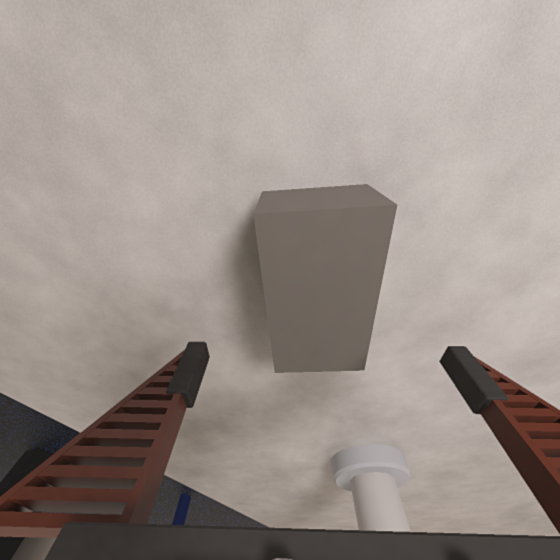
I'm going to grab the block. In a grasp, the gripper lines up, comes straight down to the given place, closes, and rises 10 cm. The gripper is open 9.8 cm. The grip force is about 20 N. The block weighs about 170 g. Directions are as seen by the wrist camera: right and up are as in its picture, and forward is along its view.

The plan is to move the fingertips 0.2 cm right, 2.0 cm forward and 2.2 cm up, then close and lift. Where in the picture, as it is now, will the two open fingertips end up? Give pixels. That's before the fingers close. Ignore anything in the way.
(224, 294) and (419, 297)

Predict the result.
It's held firmly, and lifts cleanly.

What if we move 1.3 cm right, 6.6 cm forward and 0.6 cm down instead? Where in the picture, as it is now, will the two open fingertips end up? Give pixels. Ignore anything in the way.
(255, 331) and (395, 333)

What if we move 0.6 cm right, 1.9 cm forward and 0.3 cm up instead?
(231, 331) and (427, 334)

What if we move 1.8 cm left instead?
(167, 349) and (400, 353)

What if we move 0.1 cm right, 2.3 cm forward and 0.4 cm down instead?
(223, 344) and (412, 347)

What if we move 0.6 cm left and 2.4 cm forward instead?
(210, 336) and (398, 339)

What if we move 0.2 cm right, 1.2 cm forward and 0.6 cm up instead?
(220, 329) and (428, 333)

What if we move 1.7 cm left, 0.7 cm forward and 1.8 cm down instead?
(175, 385) and (393, 389)

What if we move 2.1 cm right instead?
(259, 349) and (493, 353)
